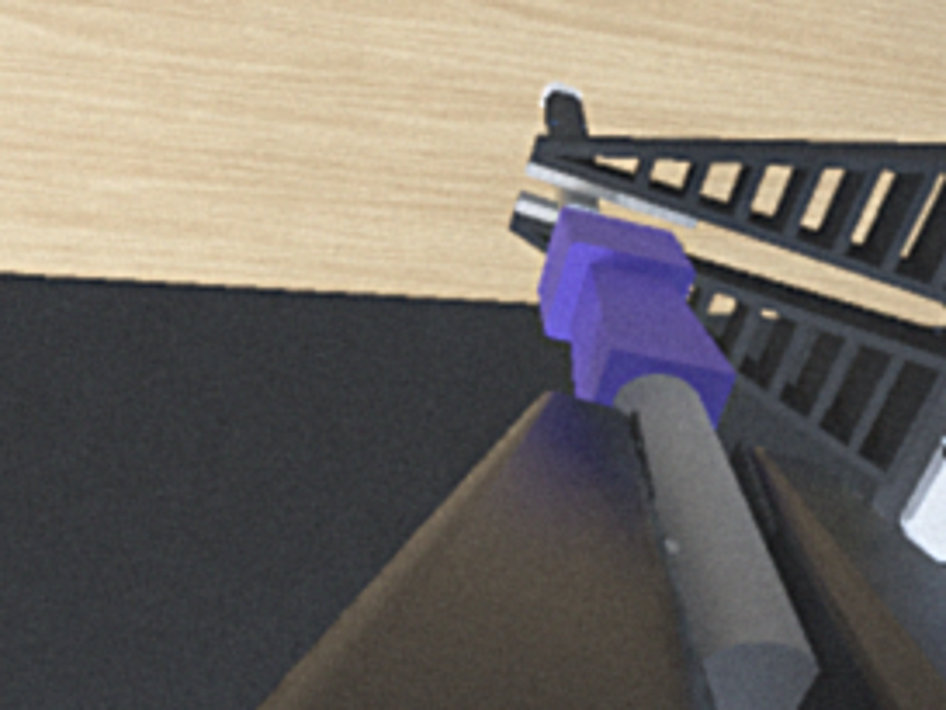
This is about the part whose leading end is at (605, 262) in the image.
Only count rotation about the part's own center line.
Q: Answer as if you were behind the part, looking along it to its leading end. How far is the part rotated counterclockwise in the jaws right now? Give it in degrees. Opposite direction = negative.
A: +2
